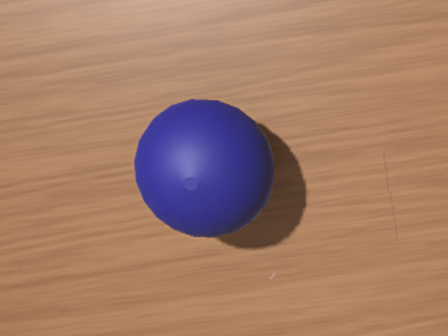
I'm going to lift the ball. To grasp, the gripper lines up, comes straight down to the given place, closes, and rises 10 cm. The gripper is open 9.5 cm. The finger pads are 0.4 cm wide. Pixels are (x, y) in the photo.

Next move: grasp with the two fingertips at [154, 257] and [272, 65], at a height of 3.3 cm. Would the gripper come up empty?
No.
